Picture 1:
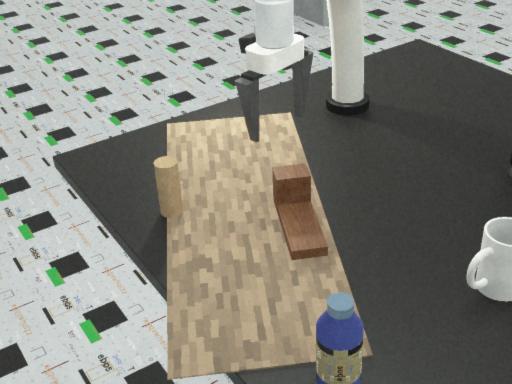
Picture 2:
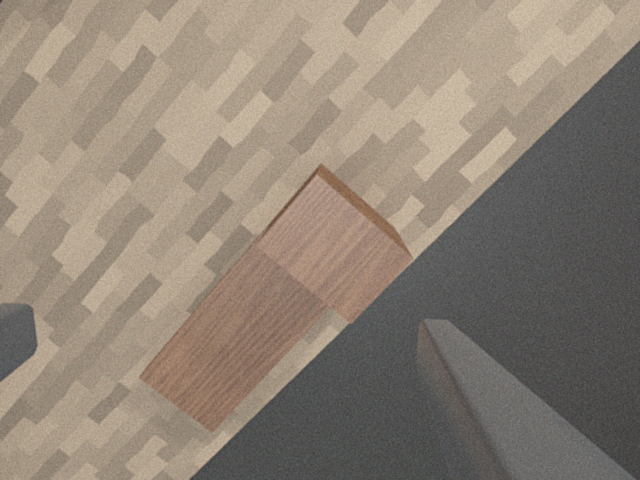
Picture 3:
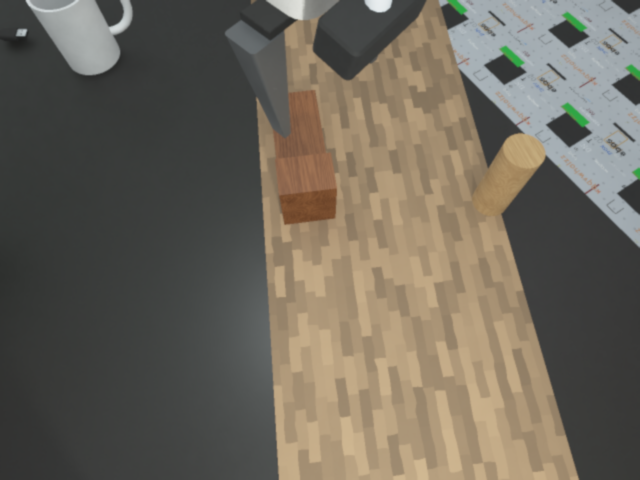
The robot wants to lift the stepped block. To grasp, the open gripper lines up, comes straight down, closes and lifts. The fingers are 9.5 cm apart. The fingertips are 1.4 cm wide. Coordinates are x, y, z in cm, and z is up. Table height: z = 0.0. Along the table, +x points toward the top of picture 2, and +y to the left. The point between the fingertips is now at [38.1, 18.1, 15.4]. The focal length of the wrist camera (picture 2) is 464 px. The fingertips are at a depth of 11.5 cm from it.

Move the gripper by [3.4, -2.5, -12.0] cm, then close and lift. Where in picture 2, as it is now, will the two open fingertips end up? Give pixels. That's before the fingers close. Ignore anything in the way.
[231, 157] and [429, 164]

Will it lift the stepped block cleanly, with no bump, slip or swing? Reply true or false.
false

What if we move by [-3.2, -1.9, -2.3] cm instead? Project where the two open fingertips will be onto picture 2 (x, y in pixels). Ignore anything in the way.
[154, 393] and [460, 406]

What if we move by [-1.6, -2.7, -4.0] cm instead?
[193, 323] and [474, 334]

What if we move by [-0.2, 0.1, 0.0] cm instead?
[33, 333] and [413, 348]

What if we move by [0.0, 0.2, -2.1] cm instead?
[73, 297] and [398, 310]
